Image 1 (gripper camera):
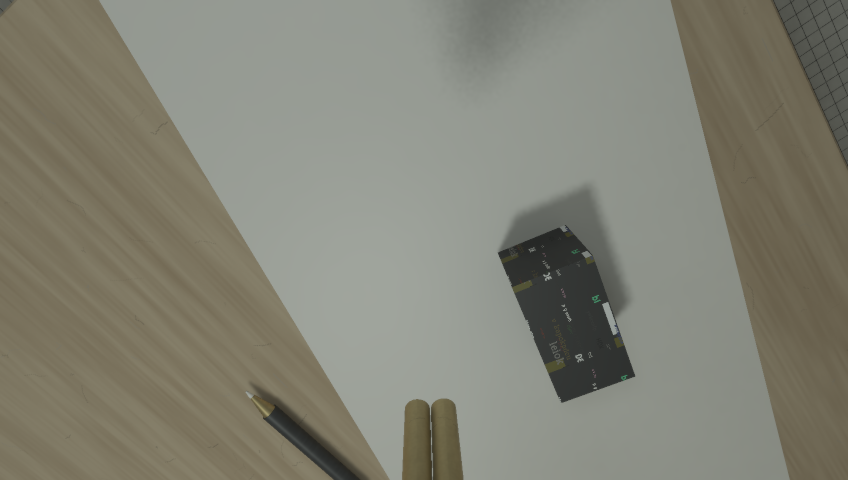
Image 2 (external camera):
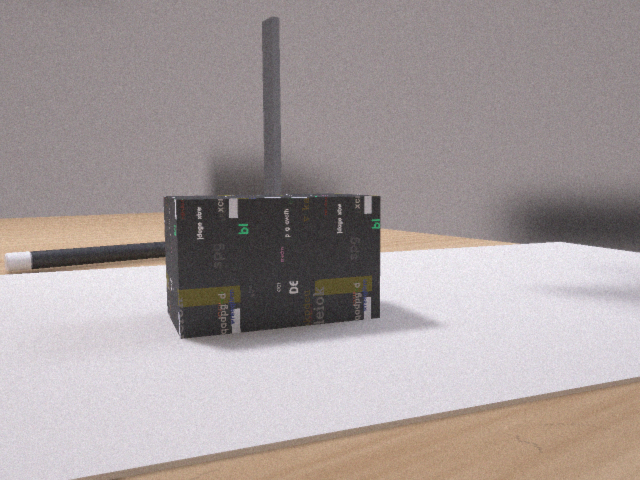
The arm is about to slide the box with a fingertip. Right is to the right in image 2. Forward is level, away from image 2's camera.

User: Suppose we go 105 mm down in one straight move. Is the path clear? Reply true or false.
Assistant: true
